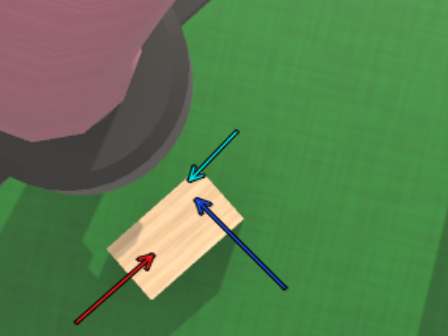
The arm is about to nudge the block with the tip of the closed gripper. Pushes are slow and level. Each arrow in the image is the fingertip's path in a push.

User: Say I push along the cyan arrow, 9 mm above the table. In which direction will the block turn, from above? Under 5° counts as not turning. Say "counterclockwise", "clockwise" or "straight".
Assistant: counterclockwise
